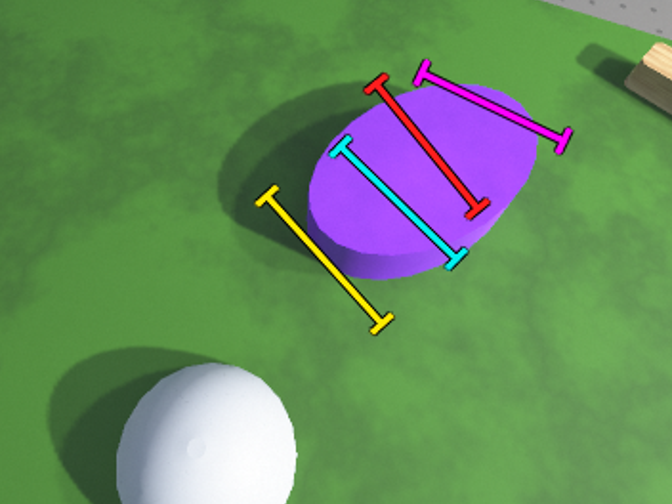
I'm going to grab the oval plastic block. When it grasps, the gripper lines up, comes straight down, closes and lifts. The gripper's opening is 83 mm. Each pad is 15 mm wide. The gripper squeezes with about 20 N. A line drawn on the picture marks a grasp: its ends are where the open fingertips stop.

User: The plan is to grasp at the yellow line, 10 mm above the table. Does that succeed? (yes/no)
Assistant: no
